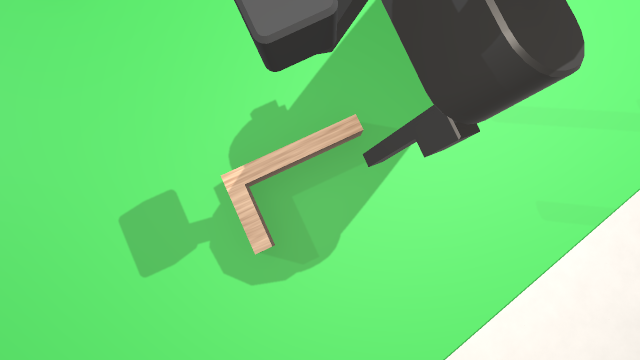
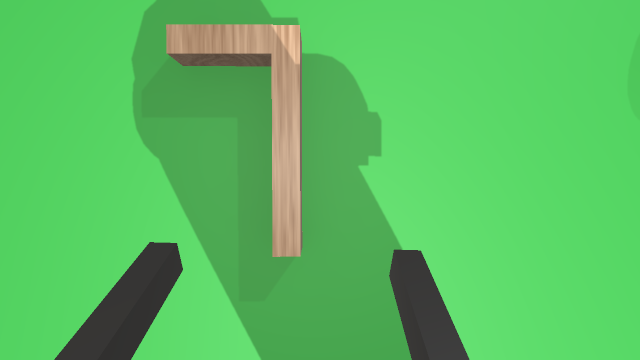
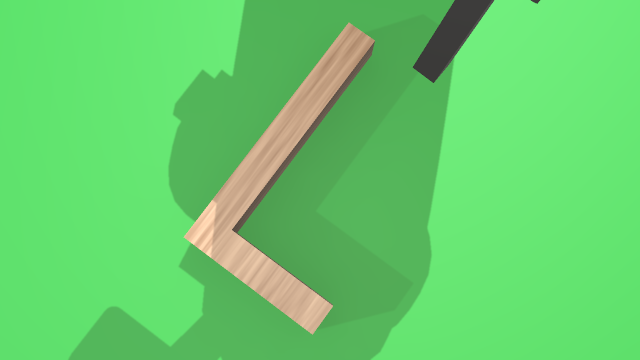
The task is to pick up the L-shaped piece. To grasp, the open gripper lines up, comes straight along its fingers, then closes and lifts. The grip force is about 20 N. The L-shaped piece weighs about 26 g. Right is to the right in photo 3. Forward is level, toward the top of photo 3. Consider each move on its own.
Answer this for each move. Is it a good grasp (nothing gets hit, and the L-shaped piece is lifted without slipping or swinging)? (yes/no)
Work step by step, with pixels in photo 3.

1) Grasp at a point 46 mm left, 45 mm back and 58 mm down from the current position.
Open fingertips: (166, 104) and (295, 205)
Their height above the table: 9 mm
Way in: clear.
The fingers overlap it by 13 mm from their tips.
Width at the pads: 13 mm
Once gripped, the pads press on it head-on.
Weight: about 26 g
Center of mass: (280, 183)
The pads can hold that.
Answer: yes

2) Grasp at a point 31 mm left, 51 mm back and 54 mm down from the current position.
Open fingertips: (199, 113) and (329, 217)
Their height above the table: 12 mm
Way in: clear.
The fingers overlap it by 9 mm from their tips.
Width at the pads: 14 mm
Once gripped, the pads press on it head-on.
Weight: about 26 g
Center of mass: (280, 183)
The pads can hold that.
Answer: yes

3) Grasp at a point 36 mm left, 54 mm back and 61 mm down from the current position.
Open fingertips: (190, 125) and (318, 225)
Their height above the table: 6 mm
Way in: clear.
The fingers overlap it by 16 mm from their tips.
Width at the pads: 13 mm
Once gripped, the pads press on it head-on.
Weight: about 26 g
Center of mass: (280, 183)
The pads can hold that.
Answer: yes

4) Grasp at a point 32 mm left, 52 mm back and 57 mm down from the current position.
Open fingertips: (196, 118) and (325, 221)
Their height above the table: 10 mm
Way in: clear.
The fingers overlap it by 12 mm from their tips.
Width at the pads: 14 mm
Once gripped, the pads press on it head-on.
Weight: about 26 g
Center of mass: (280, 183)
The pads can hold that.
Answer: yes

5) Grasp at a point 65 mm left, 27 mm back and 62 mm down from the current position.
Open fingertips: (127, 67) and (252, 165)
Their height above the table: 5 mm
Way in: a finger hits the L-shaped piece at (267, 140).
Answer: no

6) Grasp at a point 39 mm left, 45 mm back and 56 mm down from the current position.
Open fingertips: (180, 101) and (309, 204)
Their height above the table: 11 mm
Way in: clear.
The fingers overlap it by 11 mm from their tips.
Width at the pads: 13 mm
Once gripped, the pads press on it head-on.
Weight: about 26 g
Center of mass: (280, 183)
The pads can hold that.
Answer: yes
